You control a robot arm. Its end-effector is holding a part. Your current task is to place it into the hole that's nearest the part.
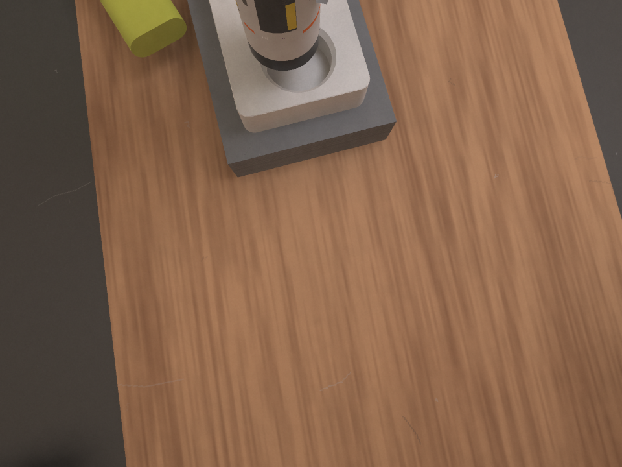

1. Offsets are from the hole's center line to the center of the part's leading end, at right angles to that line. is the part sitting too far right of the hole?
no
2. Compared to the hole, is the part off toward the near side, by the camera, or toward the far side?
Toward the far side, 1.2 mm.
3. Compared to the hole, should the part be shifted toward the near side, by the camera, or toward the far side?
Toward the near side, 1.2 mm.
